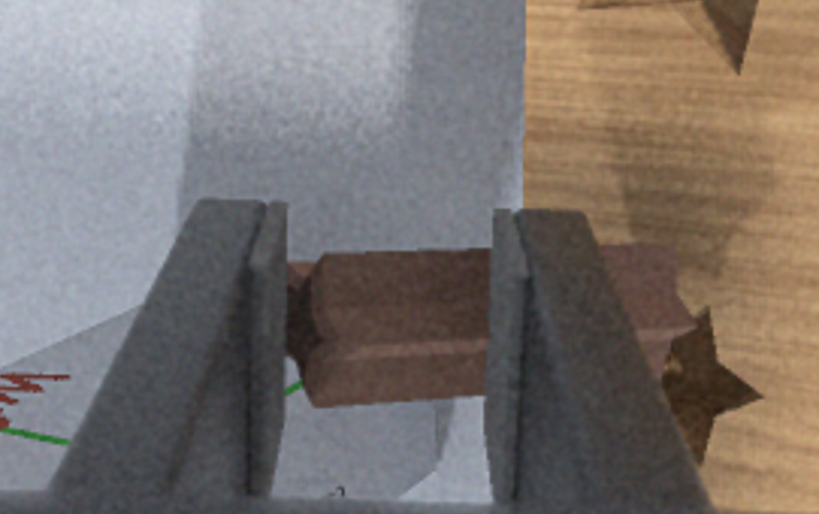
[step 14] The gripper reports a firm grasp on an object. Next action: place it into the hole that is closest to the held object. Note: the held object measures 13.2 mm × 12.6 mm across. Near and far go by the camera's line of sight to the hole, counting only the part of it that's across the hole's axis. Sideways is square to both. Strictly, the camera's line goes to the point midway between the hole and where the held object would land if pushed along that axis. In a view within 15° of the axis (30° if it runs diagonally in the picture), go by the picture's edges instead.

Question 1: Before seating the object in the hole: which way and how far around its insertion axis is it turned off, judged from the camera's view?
clockwise 3°

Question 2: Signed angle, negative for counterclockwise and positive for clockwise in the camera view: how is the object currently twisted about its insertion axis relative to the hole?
3°

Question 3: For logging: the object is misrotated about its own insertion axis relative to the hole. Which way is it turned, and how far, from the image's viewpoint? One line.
clockwise 3 degrees

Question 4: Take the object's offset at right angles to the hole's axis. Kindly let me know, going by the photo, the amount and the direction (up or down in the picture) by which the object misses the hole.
Up, 7.0 mm

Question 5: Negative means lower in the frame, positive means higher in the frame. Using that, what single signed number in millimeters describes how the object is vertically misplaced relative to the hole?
+7.0 mm

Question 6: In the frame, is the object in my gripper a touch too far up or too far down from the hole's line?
up

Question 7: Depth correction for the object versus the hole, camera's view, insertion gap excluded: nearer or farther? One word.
farther

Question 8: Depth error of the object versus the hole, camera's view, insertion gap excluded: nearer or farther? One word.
nearer

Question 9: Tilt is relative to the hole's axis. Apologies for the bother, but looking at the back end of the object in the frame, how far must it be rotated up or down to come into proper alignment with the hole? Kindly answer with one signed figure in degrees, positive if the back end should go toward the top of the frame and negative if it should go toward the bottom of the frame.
-22°

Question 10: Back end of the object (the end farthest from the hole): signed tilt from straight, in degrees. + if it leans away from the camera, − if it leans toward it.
26°

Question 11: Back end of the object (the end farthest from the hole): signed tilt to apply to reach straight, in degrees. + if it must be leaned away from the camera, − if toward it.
-26°
